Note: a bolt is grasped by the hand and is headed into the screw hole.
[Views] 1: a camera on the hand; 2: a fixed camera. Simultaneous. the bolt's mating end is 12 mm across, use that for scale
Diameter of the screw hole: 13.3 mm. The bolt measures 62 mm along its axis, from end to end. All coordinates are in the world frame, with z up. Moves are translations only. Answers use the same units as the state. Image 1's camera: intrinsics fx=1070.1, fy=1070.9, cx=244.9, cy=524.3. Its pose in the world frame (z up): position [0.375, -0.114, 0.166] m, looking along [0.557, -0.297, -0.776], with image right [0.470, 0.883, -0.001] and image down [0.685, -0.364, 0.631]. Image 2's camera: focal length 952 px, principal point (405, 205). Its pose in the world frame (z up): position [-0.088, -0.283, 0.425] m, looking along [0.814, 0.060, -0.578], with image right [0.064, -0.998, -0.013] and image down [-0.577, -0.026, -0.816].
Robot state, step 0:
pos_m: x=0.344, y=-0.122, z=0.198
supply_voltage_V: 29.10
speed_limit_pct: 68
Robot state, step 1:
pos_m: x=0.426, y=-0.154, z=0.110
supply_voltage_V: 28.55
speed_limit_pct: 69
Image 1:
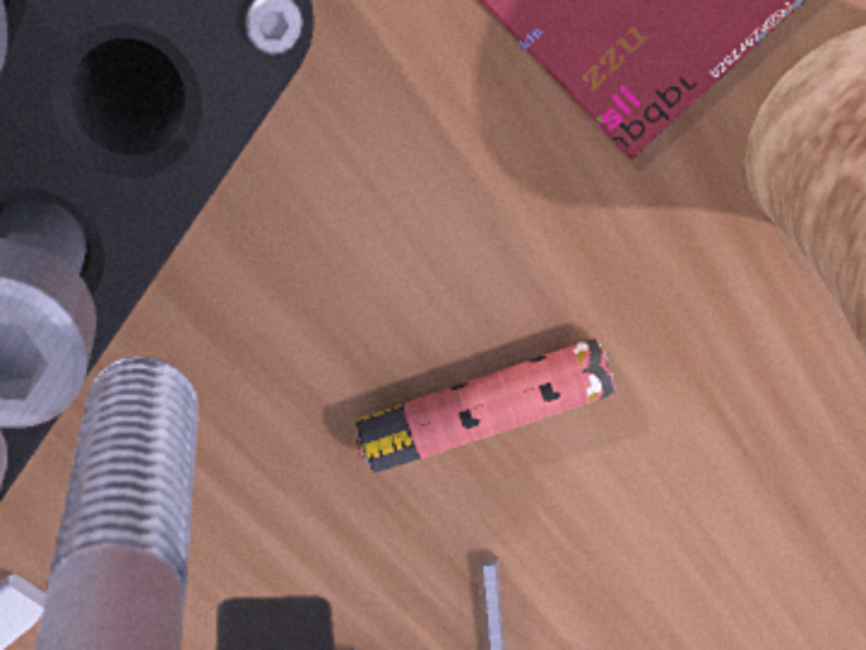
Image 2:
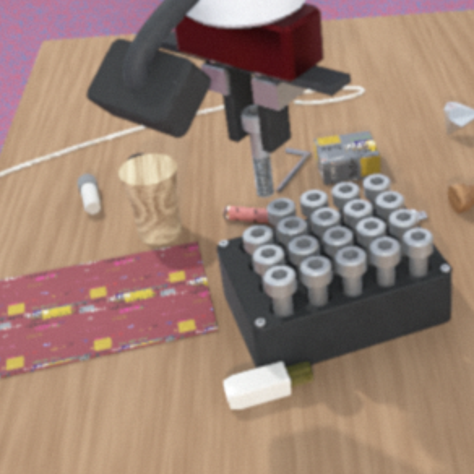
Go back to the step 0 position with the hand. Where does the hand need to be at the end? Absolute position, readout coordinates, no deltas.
x=0.344, y=-0.122, z=0.198
